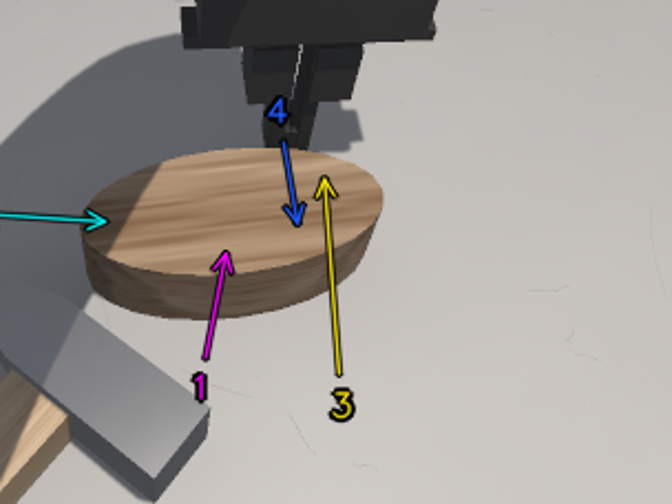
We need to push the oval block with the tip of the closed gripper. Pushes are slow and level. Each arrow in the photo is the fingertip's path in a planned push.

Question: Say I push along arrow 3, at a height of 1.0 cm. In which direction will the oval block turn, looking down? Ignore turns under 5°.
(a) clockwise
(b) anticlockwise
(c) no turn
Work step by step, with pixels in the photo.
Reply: The push goes from (339, 374) to (324, 179).
In the photo, it goes mostly up.
The center of mass is at (230, 233). Projected to the push's height, it's at (228, 244).
The push's line passes right of the center of mass.
Pushing up, right of the center of mass, turns it counterclockwise.
Answer: b
